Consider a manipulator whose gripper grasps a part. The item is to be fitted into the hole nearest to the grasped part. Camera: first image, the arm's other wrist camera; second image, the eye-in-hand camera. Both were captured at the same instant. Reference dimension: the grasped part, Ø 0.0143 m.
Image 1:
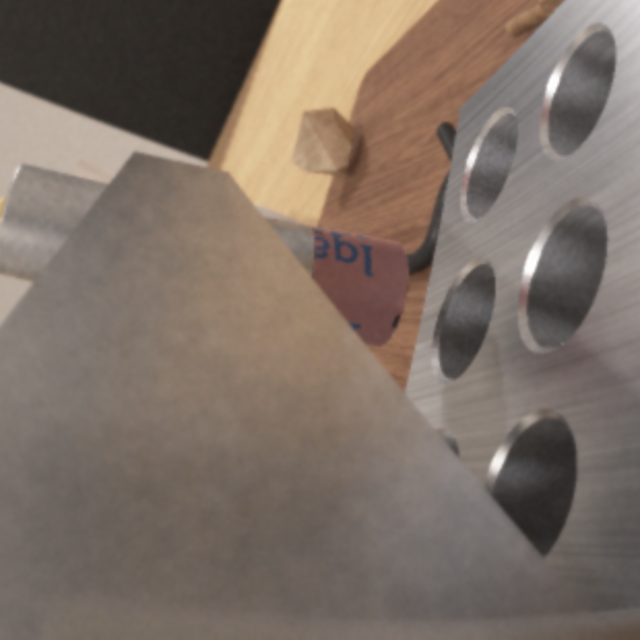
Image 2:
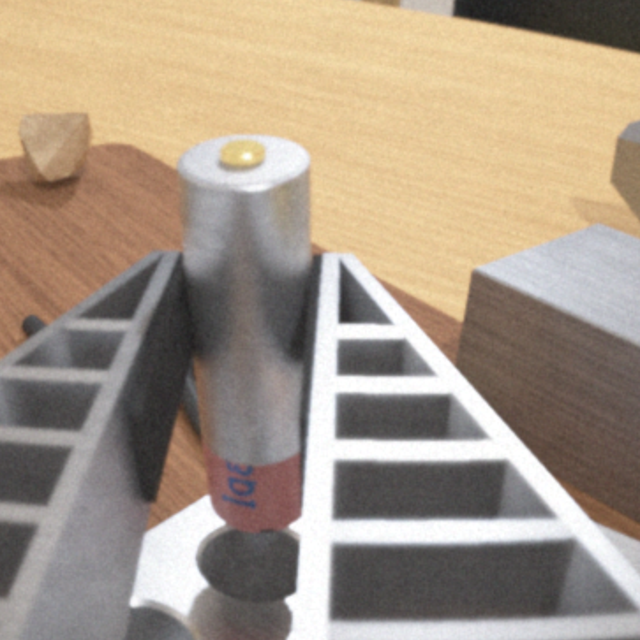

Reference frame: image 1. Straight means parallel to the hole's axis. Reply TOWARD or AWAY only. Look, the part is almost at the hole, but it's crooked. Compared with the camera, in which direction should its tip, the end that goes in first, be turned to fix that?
TOWARD

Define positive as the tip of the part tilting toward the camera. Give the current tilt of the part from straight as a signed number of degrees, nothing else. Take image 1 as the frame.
-2.7

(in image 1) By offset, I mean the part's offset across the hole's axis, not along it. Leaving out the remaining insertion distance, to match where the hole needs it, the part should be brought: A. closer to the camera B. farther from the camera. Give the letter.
A

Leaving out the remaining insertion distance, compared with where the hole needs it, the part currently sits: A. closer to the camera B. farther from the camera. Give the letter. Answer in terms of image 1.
B

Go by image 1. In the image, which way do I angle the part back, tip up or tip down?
Tip down

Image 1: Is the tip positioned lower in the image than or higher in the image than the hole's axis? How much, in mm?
0 mm
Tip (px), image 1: (388, 294)
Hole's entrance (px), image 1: (461, 319)
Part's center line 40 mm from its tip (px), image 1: (85, 236)
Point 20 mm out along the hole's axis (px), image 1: (325, 278)
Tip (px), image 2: (261, 496)
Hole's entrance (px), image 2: (257, 558)
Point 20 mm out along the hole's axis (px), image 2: (264, 446)
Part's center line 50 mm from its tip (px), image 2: (243, 157)
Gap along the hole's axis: 11 mm
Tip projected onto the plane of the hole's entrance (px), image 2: (257, 555)
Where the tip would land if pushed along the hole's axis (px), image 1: (461, 316)
